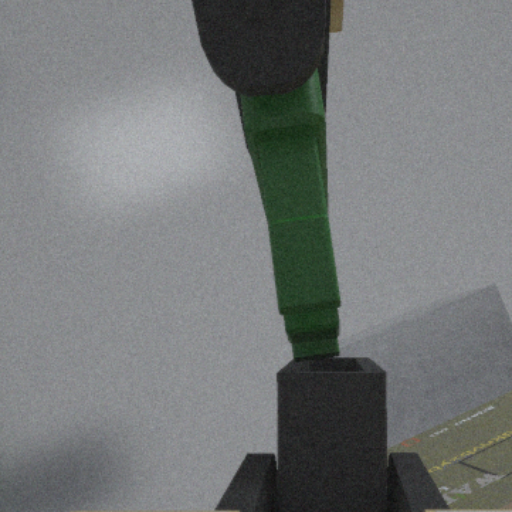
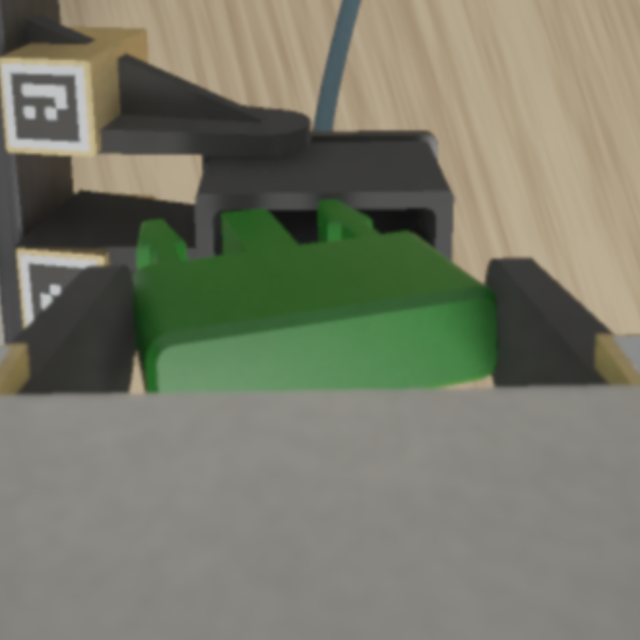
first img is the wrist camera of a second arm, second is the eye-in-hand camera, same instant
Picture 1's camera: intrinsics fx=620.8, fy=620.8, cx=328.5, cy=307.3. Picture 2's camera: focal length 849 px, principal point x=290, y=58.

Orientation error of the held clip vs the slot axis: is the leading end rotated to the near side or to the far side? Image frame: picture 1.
Near side

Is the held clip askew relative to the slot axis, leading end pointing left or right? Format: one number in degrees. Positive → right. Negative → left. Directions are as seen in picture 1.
8

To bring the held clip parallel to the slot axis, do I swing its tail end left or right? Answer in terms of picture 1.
Right

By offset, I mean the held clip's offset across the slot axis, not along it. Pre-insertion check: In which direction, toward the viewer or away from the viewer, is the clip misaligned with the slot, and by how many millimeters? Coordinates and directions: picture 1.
Toward the viewer, 12.6 mm

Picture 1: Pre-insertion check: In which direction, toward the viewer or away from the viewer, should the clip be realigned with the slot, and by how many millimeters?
Away from the viewer, 12.6 mm

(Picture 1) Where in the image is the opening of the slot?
x=331, y=363

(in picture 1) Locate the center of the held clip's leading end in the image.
x=313, y=336

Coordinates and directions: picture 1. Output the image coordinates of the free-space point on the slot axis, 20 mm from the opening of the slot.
x=331, y=242

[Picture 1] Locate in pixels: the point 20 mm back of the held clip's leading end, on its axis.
x=297, y=211

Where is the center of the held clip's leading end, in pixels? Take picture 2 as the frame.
x=243, y=234

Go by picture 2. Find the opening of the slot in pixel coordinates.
x=324, y=235

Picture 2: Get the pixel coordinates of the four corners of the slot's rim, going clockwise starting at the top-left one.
x=212, y=210, x=436, y=207, x=435, y=260, x=214, y=262

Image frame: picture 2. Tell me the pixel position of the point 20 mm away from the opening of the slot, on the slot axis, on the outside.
x=329, y=298

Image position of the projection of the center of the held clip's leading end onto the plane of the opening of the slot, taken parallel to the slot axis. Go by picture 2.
x=245, y=221

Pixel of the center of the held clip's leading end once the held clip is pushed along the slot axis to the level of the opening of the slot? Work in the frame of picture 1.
x=314, y=368

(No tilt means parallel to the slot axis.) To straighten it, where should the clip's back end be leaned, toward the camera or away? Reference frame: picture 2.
It should be leaned away from the camera.

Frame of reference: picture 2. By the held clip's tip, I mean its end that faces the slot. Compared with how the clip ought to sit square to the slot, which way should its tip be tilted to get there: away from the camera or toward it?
Toward it
